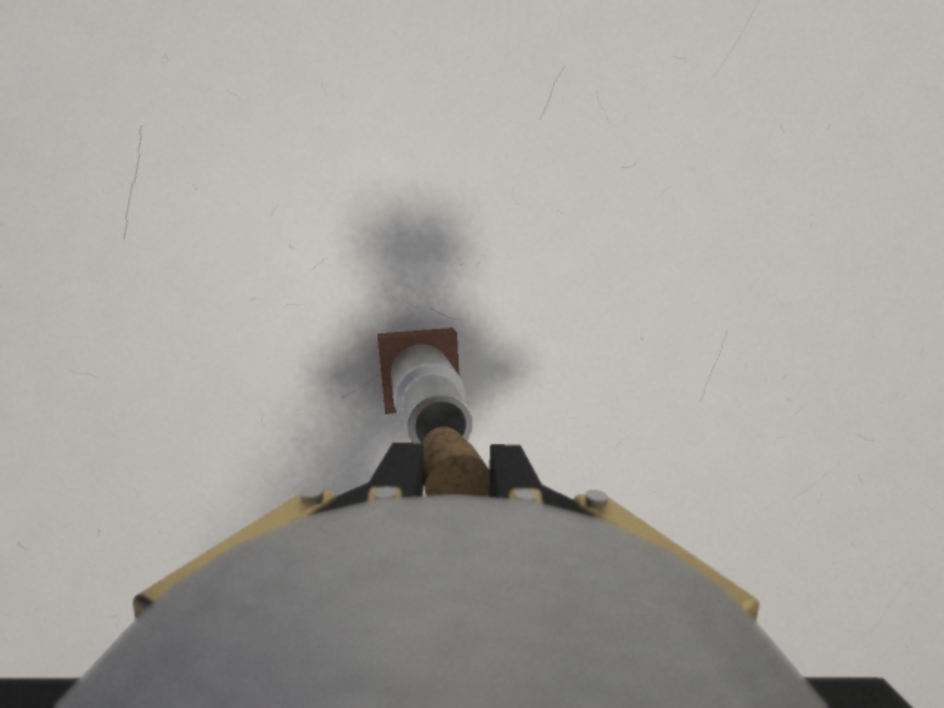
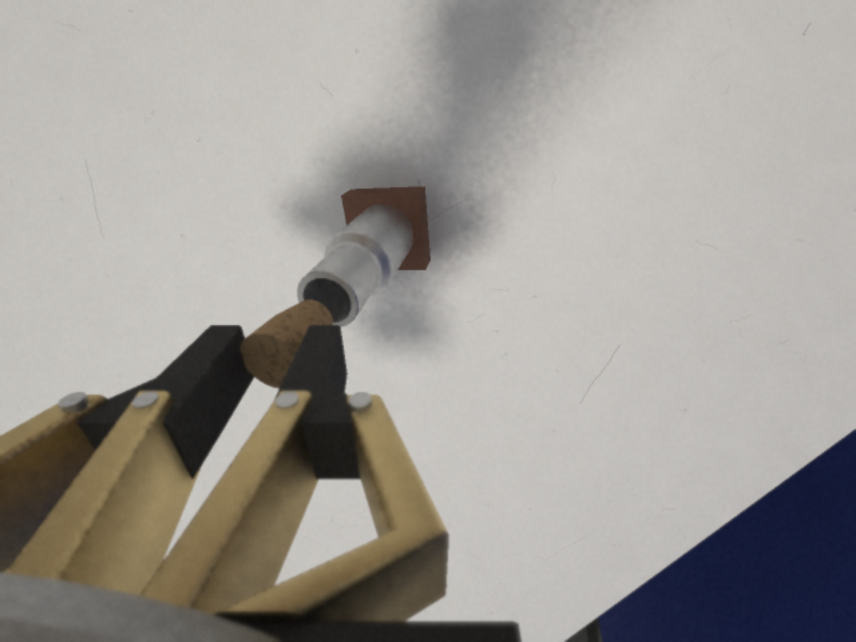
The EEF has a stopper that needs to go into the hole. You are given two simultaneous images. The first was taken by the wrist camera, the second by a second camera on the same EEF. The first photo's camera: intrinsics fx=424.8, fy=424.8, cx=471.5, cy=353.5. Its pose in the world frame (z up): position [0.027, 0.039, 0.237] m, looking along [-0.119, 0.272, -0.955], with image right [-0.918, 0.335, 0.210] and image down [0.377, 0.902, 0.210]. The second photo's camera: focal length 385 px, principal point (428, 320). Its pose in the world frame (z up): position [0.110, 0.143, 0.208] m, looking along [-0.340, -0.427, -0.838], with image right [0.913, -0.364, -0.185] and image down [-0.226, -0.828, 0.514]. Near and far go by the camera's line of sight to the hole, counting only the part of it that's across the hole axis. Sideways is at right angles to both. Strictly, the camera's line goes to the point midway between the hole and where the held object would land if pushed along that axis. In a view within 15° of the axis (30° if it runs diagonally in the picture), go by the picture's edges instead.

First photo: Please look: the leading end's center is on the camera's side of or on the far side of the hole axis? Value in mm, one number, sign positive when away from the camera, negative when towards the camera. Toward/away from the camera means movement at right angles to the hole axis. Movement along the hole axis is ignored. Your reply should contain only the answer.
+0.7
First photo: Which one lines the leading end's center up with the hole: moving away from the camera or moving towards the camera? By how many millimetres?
0.7 mm towards
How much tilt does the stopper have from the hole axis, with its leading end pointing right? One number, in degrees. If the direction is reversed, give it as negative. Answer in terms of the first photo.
-2
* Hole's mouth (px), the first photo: (440, 426)
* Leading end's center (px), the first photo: (442, 445)
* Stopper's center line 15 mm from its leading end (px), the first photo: (451, 467)
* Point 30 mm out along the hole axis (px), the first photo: (455, 463)
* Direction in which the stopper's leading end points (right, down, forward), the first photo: [-0.25, -0.23, 0.94]
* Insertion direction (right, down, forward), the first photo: [-0.21, -0.21, 0.95]
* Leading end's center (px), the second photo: (314, 317)
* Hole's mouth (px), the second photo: (327, 301)
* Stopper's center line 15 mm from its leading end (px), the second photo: (291, 341)
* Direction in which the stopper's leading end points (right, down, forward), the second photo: [0.22, -0.49, 0.84]
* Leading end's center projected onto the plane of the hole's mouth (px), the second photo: (330, 298)
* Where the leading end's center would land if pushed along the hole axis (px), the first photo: (436, 429)
